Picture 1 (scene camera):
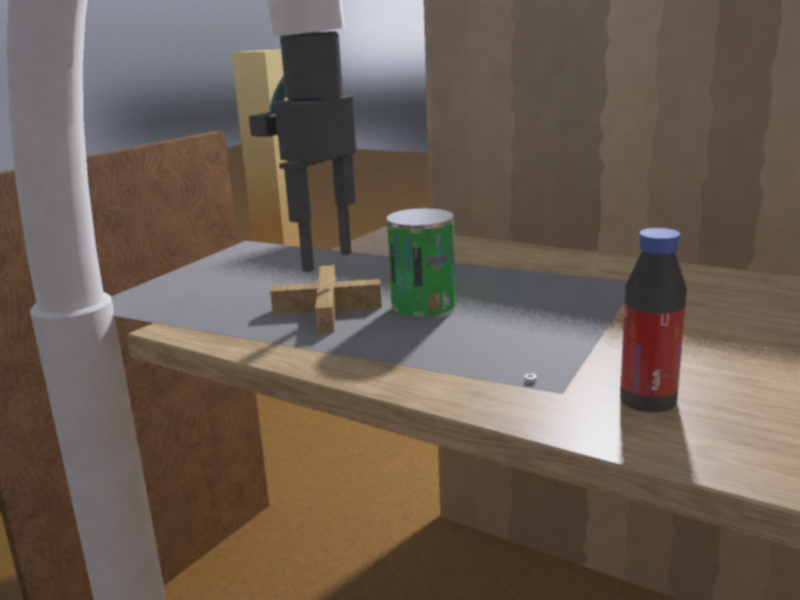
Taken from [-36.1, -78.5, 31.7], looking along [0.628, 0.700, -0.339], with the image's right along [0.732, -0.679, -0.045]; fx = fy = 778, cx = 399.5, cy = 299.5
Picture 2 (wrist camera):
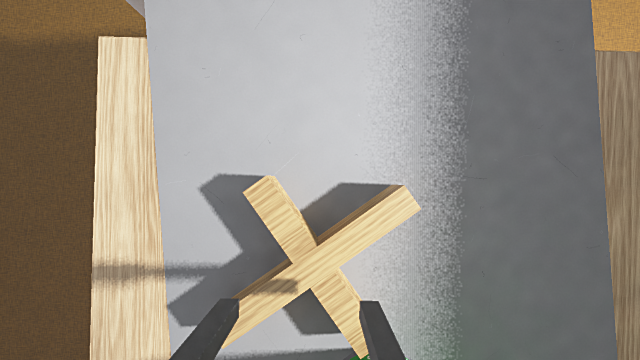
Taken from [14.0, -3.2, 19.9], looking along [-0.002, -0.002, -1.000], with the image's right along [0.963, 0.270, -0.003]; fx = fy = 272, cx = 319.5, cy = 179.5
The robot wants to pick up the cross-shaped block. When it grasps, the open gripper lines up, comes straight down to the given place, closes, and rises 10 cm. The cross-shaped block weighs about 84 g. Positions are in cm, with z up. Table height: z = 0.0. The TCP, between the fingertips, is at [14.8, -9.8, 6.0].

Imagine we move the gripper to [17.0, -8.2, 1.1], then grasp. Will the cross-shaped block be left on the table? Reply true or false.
true

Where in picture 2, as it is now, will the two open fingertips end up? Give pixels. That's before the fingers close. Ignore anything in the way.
[298, 259] and [386, 260]

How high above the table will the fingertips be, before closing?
1.1 cm
